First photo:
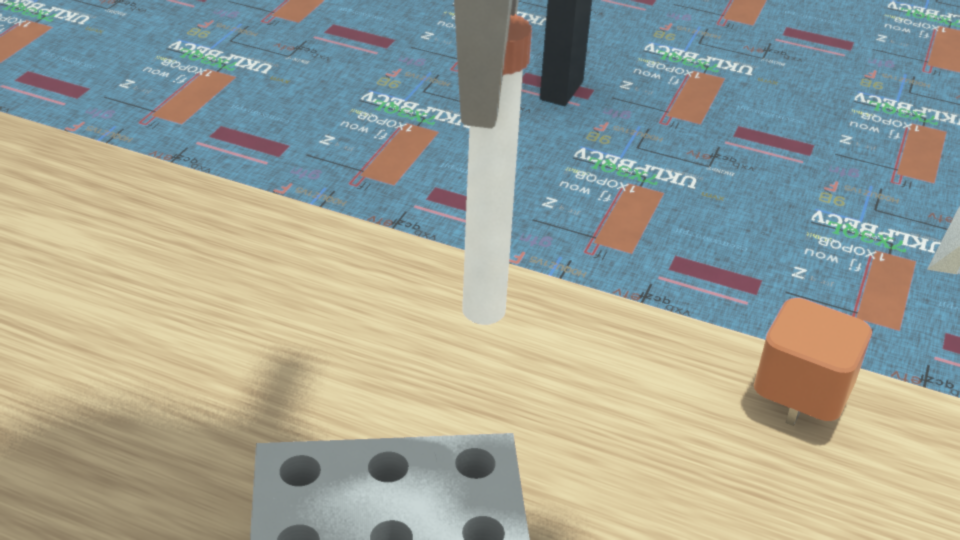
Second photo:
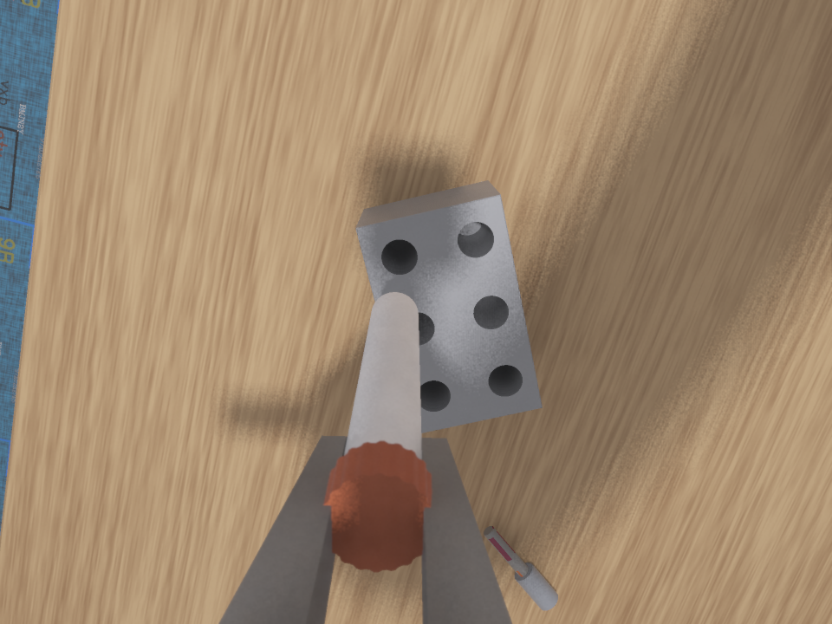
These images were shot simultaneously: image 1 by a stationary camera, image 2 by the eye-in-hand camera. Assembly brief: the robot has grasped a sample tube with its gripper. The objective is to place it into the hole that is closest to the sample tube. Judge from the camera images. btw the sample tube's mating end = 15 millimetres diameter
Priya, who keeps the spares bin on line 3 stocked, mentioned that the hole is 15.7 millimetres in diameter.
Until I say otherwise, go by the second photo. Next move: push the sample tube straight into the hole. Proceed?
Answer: Yes. It's lined up and straight, so slide it straight in.
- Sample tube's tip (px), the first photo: (483,311)
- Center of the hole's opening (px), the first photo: (475,463)
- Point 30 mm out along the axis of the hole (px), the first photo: (478,409)
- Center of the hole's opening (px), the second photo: (399,257)
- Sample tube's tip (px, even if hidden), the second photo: (394,313)
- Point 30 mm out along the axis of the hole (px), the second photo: (397,274)
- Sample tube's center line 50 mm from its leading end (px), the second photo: (389,376)
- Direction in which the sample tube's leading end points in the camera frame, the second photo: [-0.01, -0.29, 0.96]
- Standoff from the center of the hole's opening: 78.6 mm
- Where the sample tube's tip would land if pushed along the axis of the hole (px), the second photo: (399,257)
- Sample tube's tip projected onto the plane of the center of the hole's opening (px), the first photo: (475,463)
